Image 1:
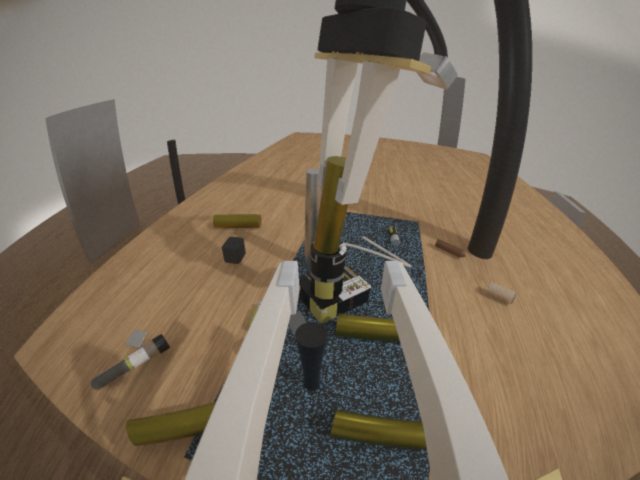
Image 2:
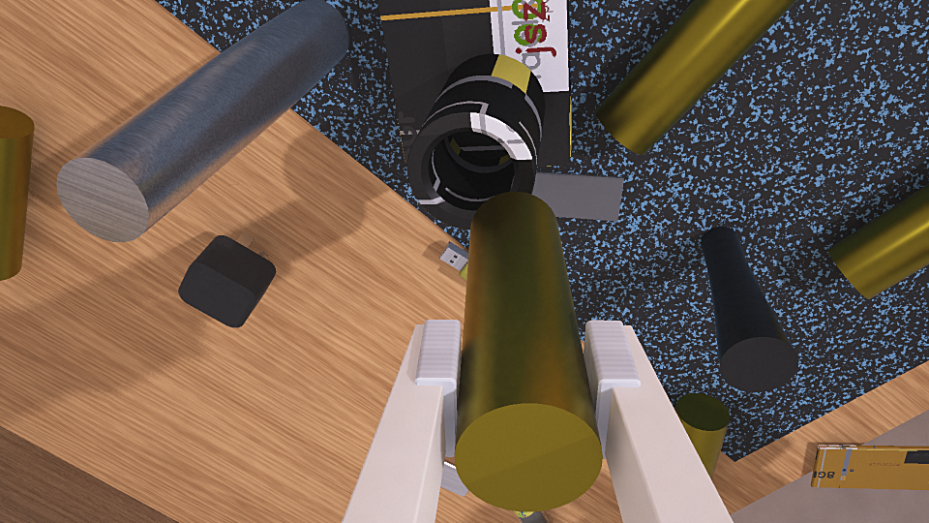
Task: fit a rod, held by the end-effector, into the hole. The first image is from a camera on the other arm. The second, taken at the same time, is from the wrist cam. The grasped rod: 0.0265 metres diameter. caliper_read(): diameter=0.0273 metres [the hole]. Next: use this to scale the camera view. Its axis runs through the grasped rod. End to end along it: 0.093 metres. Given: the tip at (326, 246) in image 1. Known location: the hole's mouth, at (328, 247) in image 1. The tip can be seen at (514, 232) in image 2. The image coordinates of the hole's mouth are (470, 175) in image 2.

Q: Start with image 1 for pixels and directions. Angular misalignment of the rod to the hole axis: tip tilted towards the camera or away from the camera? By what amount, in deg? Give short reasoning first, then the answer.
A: If it were straight, the rod would be seen about 57° from end-on
It's seen about 54° from end-on
Its tail end leans 57 - 54 = 3° towards the camera, so its tip points away from the camera
Answer: away, 3°

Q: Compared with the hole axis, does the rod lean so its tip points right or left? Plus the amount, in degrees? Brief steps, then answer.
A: Tip at (326, 246)
50 mm back along its center line: (334, 203)
If it were straight, that would be at (327, 201)
The difference has a component of 6.6 px right
At about 1.06 px/mm, that's 6.6 / 1.06 = 6.2 mm
Its tail end leans asin(6.2 / 50) = 7° that way, so its tip points left
Answer: left, 7°

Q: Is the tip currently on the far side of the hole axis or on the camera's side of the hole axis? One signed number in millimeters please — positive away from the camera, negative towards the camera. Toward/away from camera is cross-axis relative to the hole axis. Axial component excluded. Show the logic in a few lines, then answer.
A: Image 1: tip at (326, 246), hole at (328, 247)
Image 2: tip at (514, 232), hole at (470, 175)
Let g be the gap along the axis, d the offset away from image 1's camera, and s the offset to the right in image 1
s ≈ -2.5 mm
In image 1 it looks 1.2 mm out along the axis: 0.84 g + 0.55 d = 1.2
In image 2 it looks 18.0 mm across the axis (right is positive): -0.98 d + 0.21 s = 18.0
Solving: g = 13.8 mm, d = -18.9 mm
Answer: -18.9

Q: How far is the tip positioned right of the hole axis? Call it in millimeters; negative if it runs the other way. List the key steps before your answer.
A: Tip at (326, 246), hole at (328, 247)
Gap along the axis ≈ 13.8 mm
Pushed straight in, it lands at (325, 257)
Its miss has a component of 2.3 px left
Scale that way ≈ 0.91 px/mm
Offset = 2.3 / 0.91 = 2.5 mm
Answer: -2.5
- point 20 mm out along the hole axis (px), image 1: (329, 231)
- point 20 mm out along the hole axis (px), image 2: (459, 205)
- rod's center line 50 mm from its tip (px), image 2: (519, 326)
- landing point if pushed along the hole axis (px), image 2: (518, 210)

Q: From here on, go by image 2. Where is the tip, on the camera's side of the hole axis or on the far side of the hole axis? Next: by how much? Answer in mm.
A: far side, 8.0 mm

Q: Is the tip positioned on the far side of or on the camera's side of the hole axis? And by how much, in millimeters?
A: far side, 8.0 mm
